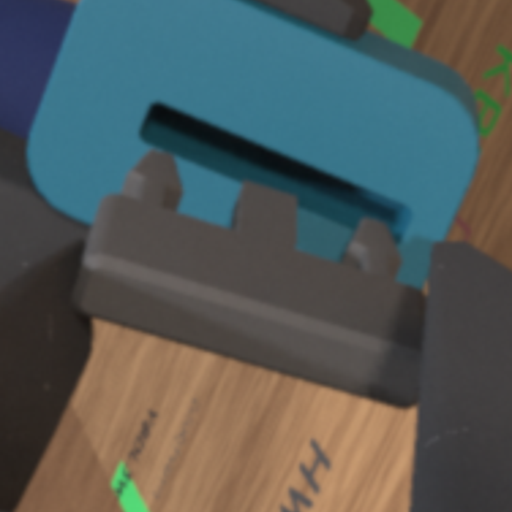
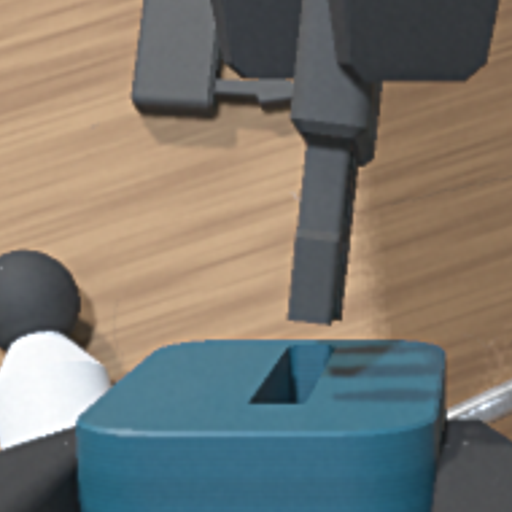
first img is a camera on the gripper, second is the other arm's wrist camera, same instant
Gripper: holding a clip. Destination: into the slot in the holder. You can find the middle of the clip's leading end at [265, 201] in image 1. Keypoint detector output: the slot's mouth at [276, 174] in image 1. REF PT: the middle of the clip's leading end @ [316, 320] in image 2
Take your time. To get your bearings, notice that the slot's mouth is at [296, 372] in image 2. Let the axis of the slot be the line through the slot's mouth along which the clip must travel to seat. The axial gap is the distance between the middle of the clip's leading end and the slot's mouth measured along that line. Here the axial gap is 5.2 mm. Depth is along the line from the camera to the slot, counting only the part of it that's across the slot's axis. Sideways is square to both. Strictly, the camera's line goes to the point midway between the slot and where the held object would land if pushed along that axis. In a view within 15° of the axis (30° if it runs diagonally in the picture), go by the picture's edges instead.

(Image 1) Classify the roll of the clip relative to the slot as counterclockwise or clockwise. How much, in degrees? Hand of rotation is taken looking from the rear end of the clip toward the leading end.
2.4° counterclockwise

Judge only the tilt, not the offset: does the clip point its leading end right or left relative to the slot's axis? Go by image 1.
left

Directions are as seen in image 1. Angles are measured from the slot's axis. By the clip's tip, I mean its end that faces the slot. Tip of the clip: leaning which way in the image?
Left

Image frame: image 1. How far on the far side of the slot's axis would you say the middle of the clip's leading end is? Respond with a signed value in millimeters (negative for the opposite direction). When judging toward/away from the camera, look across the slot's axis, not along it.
2.2

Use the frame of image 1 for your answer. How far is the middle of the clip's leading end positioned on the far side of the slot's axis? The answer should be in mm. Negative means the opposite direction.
2.2

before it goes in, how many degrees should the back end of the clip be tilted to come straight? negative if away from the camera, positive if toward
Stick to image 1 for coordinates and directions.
+6.8°

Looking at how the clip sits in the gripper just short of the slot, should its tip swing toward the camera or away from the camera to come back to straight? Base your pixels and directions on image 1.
Its tip should swing 6.8° away from the camera.

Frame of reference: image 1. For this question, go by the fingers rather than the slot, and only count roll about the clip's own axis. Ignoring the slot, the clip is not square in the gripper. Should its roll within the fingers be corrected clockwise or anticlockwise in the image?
Anticlockwise

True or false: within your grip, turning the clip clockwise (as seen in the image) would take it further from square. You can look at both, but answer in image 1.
True
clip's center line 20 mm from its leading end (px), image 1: [260, 278]
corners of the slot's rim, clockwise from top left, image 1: [151, 98], [416, 209], [398, 248], [135, 139]
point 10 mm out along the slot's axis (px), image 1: [267, 195]
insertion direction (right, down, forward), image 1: [0.01, -0.30, 0.95]
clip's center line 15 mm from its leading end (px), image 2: [333, 169]
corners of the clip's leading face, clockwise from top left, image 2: [286, 320], [304, 316], [341, 321], [330, 325]
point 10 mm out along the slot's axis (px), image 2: [293, 272]
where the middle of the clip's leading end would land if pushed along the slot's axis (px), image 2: [317, 372]
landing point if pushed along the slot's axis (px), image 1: [270, 190]
